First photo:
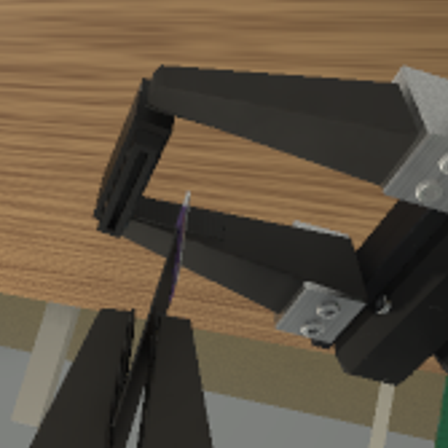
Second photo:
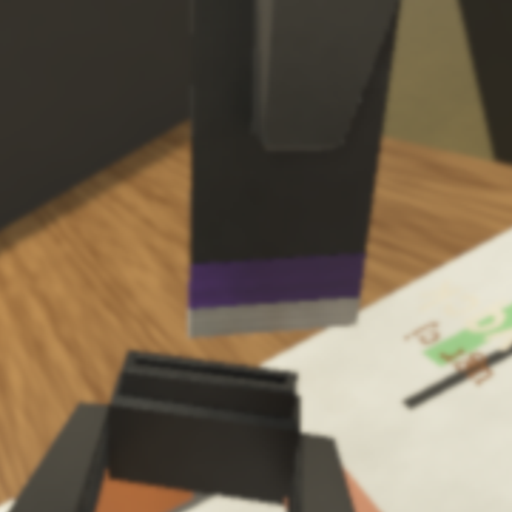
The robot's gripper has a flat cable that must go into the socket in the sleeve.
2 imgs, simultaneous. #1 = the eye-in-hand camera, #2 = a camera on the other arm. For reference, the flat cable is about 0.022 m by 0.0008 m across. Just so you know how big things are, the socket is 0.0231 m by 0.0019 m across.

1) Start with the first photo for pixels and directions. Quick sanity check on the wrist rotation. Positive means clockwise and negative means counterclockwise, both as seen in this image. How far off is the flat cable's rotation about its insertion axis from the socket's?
-16°

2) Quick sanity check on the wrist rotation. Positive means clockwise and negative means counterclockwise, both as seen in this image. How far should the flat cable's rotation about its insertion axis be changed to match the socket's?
16°

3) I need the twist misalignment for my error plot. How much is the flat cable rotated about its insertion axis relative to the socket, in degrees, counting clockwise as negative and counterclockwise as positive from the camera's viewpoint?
16°

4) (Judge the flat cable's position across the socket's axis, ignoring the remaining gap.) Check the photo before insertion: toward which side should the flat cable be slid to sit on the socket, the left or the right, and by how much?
The left, 13.1 mm

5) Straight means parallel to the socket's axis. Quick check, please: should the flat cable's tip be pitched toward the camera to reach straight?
No

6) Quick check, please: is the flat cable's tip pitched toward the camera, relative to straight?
Yes

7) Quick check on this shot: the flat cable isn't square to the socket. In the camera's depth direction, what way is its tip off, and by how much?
Toward the camera, 3°

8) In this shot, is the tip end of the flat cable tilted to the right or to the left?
It's tilted to the right.

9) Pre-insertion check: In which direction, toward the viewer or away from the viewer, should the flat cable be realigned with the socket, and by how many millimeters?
Away from the viewer, 4.9 mm
